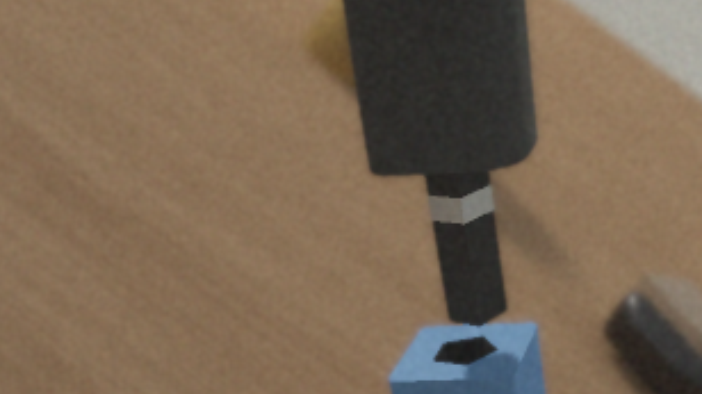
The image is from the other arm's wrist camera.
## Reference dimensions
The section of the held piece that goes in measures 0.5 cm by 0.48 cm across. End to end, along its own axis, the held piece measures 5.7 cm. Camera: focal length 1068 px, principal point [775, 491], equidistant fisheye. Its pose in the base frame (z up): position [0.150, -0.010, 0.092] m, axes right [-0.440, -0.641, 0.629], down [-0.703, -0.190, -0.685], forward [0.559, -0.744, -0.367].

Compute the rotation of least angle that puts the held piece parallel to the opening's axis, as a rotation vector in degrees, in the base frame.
[2, 4, -4]
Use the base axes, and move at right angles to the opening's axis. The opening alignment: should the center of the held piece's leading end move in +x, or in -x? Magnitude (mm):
+x, 0.6 mm
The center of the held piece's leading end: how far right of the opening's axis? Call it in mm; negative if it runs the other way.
1.6
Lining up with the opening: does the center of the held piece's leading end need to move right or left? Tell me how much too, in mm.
Left, 1.6 mm
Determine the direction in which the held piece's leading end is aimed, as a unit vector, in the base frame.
[-0.19, -0.61, -0.77]
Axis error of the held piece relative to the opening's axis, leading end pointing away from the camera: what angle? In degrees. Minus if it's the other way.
6
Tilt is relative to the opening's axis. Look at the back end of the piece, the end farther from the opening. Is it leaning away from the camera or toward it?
Toward it
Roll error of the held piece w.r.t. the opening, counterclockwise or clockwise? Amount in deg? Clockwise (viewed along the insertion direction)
0 deg
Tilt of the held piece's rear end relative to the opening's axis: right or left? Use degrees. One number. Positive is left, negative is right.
1
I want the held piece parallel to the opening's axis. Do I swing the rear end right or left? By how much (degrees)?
Right, 1 deg
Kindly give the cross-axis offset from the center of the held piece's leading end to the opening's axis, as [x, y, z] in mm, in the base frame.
[0.6, 1.1, -1.1]
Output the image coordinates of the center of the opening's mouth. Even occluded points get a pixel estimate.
[464, 350]
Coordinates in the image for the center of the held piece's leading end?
[477, 312]
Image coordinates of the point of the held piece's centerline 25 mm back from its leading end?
[437, 20]
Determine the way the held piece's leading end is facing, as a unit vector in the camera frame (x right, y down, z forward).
[-0.01, 0.78, 0.63]
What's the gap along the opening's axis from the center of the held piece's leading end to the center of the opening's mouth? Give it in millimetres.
3.4 mm
